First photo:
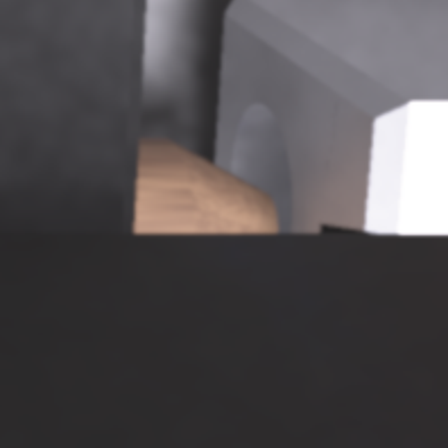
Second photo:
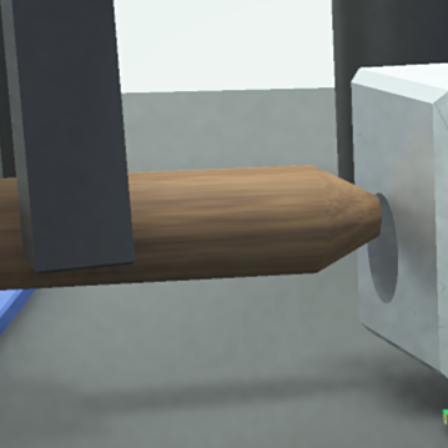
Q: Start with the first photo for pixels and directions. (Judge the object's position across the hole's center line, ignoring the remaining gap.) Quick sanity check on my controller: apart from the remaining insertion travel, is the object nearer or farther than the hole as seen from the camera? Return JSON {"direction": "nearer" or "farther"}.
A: {"direction": "nearer"}
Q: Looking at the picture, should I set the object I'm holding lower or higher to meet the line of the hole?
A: higher
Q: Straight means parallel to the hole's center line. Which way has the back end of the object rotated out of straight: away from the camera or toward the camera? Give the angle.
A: Toward the camera, 2°
